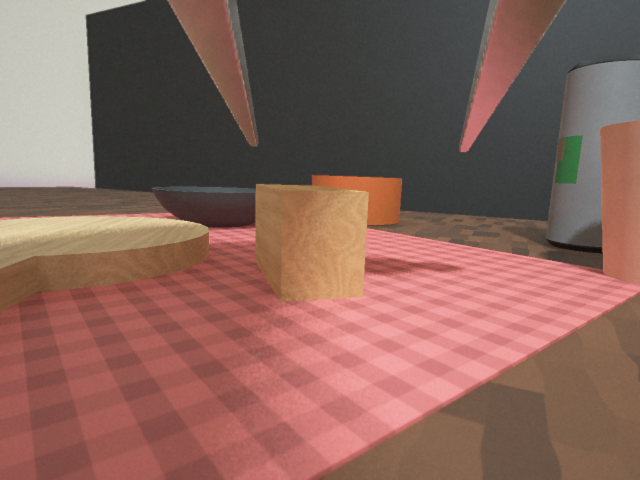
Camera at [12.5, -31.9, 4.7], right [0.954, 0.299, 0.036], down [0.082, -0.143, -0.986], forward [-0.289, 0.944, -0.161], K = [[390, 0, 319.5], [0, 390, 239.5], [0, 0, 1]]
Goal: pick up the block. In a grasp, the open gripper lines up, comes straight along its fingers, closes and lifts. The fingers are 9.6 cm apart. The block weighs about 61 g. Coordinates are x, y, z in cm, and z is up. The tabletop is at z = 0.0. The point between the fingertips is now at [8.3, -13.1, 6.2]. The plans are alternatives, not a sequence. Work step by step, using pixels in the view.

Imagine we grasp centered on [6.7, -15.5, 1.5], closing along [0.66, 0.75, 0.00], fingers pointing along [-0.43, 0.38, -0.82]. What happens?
Open fingertips: [196, 256] and [385, 242]
Their height above the table: 1.5 cm
Way in: clear.
The fingers overlap it by 3.5 cm from their tips.
Width at the pads: 3.8 cm
Once gripped, the pads press on it about 5° from head-on.
Weight: about 61 g
Center of mass: [301, 232]
The pads can hold that.
Answer: It's held firmly, and lifts cleanly.

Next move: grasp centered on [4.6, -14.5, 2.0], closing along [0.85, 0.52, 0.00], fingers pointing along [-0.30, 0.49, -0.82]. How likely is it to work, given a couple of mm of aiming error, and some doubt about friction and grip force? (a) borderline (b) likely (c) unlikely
Open fingertips: [166, 230] and [362, 231]
Their height above the table: 2.0 cm
Way in: clear.
The fingers overlap it by 2.8 cm from their tips.
Width at the pads: 3.3 cm
Once gripped, the pads press on it head-on.
Weight: about 61 g
Center of mass: [301, 232]
The pads can hold that.
Answer: b

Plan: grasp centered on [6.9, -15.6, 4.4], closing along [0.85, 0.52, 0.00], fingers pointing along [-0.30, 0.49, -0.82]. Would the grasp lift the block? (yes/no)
Open fingertips: [194, 179] and [409, 186]
Their height above the table: 4.4 cm
Way in: clear.
Between the pads: nothing. They close 0.1 cm short of it.
Answer: no

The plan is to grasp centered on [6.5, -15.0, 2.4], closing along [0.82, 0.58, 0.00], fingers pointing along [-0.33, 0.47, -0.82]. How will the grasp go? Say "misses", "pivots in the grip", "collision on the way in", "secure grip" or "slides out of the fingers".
Open fingertips: [194, 227] and [396, 226]
Their height above the table: 2.4 cm
Way in: clear.
The fingers overlap it by 2.4 cm from their tips.
Width at the pads: 3.2 cm
Once gripped, the pads press on it head-on.
Weight: about 61 g
Center of mass: [301, 232]
The pads can hold that.
Answer: secure grip

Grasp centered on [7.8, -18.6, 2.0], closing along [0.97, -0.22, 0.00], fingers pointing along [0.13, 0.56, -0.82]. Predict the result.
Open fingertips: [209, 236] and [436, 270]
Their height above the table: 2.0 cm
Way in: clear.
The fingers overlap it by 0.9 cm from their tips.
They only catch its edge, so the first finger pushes it aside.
Answer: A finger catches its edge, and pushes it aside.

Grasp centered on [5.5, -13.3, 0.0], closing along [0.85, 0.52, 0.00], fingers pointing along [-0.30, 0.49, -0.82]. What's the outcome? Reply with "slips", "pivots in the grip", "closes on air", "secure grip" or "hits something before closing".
Open fingertips: [199, 269] and [380, 265]
Their height above the table: 0.0 cm
Way in: a finger hits the table at [382, 266].
Answer: hits something before closing

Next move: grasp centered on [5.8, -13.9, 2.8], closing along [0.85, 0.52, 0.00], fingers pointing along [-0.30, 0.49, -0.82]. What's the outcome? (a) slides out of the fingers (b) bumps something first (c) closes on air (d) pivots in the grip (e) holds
Open fingertips: [196, 213] and [388, 215]
Their height above the table: 2.8 cm
Way in: clear.
The fingers overlap it by 1.8 cm from their tips.
Width at the pads: 3.3 cm
Once gripped, the pads press on it head-on.
Weight: about 61 g
Center of mass: [301, 232]
The pads can hold that.
Answer: e

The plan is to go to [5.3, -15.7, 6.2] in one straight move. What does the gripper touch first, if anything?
Path of the gripper's tip: [355, 147] to [275, 141]
Height above the table: 6.2 cm to 6.2 cm
Nothing is in the way.
Answer: Nothing
